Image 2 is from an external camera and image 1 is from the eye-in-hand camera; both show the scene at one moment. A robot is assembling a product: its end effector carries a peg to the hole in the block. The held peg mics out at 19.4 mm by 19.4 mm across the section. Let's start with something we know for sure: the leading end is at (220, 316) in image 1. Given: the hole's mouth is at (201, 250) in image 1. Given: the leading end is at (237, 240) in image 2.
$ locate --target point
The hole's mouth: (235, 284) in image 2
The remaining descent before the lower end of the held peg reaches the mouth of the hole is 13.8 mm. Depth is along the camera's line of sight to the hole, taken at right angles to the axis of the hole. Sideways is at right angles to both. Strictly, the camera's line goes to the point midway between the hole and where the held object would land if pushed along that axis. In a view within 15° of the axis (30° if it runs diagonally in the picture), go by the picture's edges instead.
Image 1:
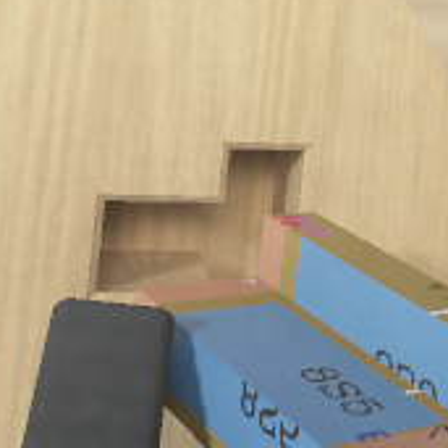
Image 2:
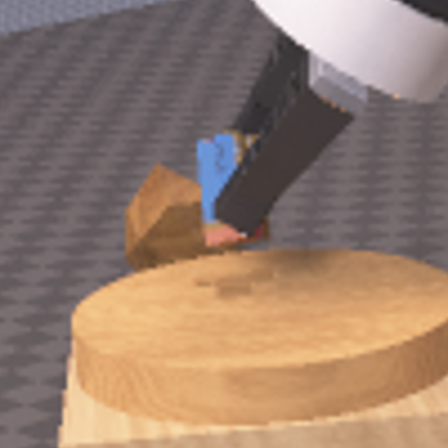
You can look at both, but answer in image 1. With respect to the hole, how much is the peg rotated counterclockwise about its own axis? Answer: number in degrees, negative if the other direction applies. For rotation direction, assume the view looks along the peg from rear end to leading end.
-3

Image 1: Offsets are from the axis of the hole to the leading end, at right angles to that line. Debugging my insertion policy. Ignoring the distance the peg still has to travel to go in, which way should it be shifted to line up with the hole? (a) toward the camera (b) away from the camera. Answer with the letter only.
a

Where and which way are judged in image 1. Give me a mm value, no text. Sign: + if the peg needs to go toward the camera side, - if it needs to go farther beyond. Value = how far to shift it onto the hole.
1.4

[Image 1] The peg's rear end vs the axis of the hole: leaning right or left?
Right

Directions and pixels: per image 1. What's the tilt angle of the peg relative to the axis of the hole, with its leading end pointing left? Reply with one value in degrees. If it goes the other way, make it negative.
+17

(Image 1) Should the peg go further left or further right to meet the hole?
right

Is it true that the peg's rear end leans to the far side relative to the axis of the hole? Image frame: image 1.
Yes

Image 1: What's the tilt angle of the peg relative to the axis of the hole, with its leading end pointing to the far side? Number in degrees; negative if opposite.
-9

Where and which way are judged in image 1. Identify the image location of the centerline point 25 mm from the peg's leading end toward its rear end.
(372, 437)

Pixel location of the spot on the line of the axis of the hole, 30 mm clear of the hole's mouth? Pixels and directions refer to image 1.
(254, 379)

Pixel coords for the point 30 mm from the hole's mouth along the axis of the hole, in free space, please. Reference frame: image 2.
(228, 188)

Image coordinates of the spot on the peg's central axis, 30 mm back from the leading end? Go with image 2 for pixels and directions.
(228, 141)

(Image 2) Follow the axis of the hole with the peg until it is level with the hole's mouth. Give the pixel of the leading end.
(240, 284)

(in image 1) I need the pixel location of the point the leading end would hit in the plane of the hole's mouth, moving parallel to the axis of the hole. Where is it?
(200, 264)
